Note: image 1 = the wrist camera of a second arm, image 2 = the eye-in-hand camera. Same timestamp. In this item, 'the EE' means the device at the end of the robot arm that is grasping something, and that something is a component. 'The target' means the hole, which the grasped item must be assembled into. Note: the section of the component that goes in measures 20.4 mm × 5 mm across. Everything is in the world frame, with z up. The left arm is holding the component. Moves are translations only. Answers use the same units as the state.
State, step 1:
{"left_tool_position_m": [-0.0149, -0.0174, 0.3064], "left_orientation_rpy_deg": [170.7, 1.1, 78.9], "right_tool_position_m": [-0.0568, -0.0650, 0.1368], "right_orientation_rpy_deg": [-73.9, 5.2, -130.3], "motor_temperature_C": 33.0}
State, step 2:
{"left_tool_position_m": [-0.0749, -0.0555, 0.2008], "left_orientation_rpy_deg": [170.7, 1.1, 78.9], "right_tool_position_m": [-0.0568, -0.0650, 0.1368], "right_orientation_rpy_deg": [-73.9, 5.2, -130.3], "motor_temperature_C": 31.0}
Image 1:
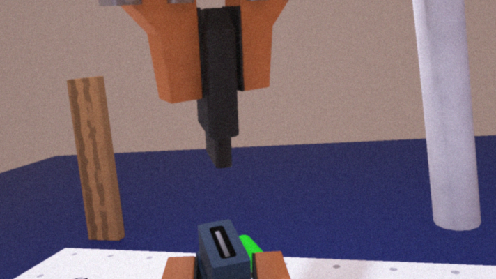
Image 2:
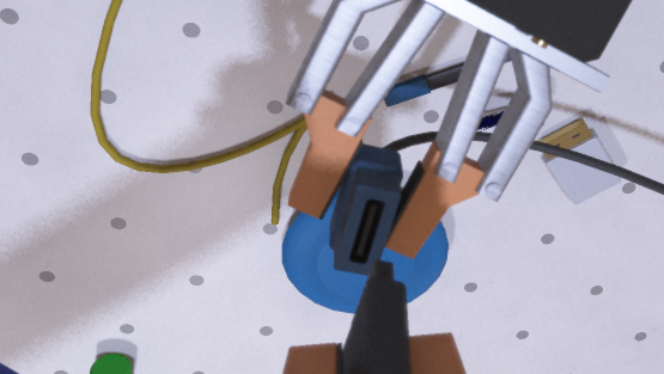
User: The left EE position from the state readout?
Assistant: [-0.0749, -0.0555, 0.2008]
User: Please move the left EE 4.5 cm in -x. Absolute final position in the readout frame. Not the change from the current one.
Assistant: [-0.1199, -0.0555, 0.2008]
